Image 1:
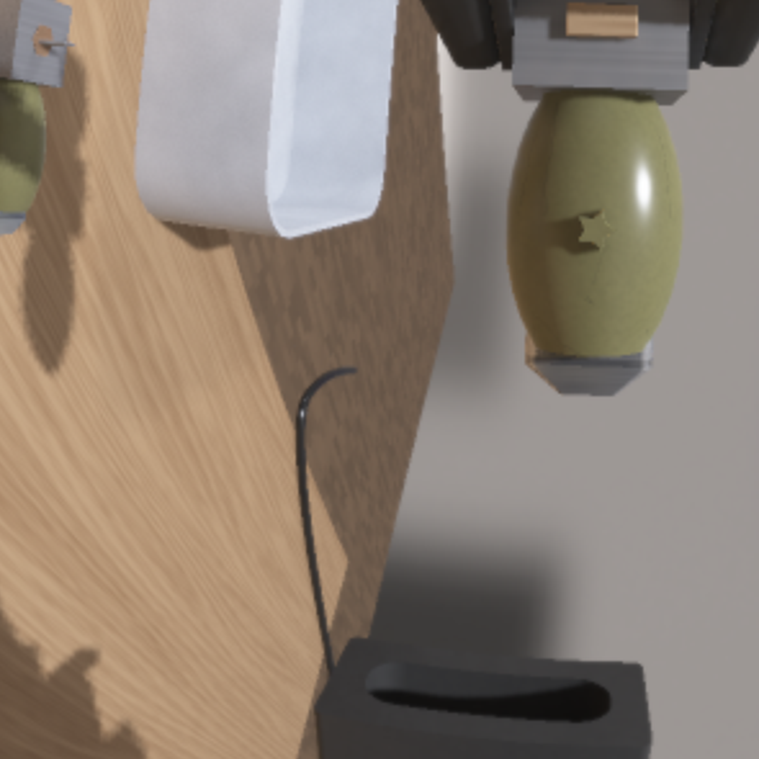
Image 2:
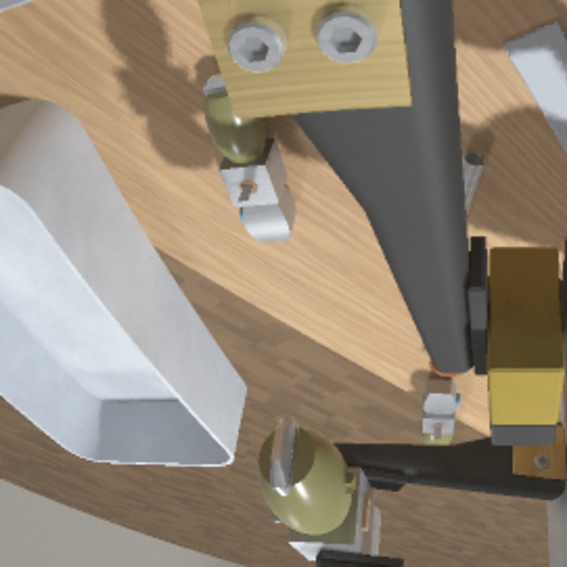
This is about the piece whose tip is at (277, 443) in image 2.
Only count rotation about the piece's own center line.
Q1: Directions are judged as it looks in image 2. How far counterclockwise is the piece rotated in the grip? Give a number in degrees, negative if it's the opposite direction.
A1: 0

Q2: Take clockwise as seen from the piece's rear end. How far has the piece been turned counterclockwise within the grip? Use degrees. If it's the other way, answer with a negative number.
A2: 0
